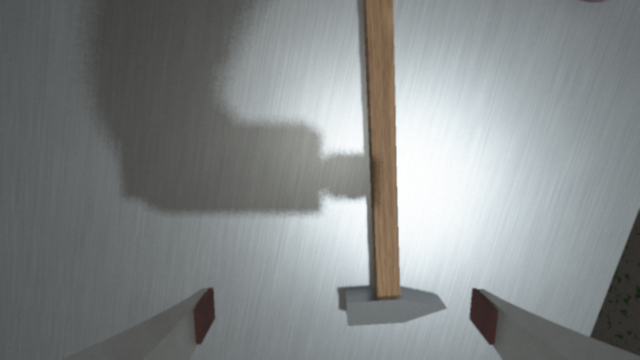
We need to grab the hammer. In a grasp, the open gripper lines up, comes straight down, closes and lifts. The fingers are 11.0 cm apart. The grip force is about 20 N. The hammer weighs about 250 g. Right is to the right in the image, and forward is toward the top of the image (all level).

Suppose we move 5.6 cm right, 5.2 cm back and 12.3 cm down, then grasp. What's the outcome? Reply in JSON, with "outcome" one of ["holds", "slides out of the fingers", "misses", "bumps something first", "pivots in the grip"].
{"outcome": "holds"}

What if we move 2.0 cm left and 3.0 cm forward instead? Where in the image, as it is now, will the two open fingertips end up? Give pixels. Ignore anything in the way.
[161, 235] and [427, 236]

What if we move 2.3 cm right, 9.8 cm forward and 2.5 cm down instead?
[270, 74] and [510, 75]
